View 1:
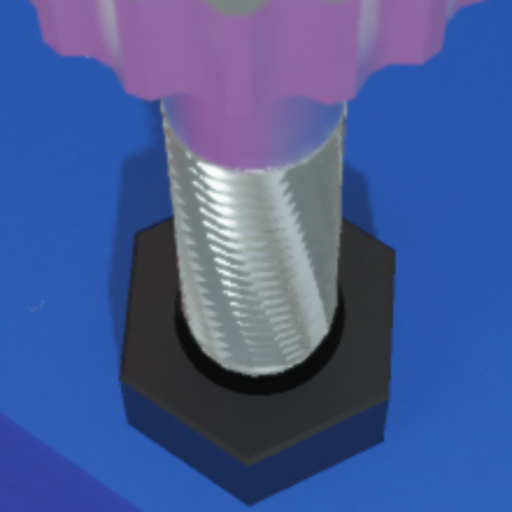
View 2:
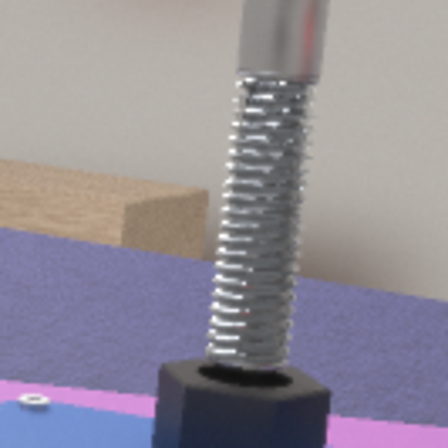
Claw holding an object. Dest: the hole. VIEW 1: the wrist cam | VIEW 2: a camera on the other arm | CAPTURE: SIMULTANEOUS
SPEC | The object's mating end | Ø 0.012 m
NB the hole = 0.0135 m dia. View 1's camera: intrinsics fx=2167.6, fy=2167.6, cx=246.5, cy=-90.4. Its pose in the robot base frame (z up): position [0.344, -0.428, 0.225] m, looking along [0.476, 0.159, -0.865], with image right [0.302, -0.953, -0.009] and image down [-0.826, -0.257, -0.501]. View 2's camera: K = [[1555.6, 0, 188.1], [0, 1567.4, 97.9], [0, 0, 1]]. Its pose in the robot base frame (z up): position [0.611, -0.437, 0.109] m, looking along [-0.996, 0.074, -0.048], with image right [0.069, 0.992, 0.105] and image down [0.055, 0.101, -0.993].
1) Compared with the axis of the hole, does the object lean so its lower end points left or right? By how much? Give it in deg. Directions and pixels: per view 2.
0 deg
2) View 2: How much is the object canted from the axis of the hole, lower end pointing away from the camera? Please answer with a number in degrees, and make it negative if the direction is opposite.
0
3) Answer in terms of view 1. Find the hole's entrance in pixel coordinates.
[259, 312]
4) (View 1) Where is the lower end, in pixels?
[258, 303]
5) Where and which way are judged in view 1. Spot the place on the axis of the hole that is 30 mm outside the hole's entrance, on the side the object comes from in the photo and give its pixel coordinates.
[257, 158]
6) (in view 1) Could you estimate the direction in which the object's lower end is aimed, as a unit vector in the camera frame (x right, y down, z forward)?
[0.01, 0.50, 0.87]
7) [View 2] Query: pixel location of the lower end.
[246, 361]
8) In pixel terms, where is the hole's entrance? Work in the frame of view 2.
[244, 375]
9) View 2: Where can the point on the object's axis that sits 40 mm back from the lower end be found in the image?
[278, 70]
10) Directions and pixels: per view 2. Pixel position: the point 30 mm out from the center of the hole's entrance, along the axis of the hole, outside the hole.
[268, 158]
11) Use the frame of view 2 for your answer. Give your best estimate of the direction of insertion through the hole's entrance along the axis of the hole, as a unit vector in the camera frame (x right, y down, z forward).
[-0.10, 0.99, 0.05]
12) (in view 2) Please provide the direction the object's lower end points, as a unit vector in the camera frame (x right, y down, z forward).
[-0.11, 0.99, 0.04]
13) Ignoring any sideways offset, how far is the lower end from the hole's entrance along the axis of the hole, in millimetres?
2.0 mm
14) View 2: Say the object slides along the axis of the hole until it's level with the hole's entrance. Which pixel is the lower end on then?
[245, 375]
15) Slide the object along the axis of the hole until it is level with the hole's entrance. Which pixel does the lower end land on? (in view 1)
[259, 312]
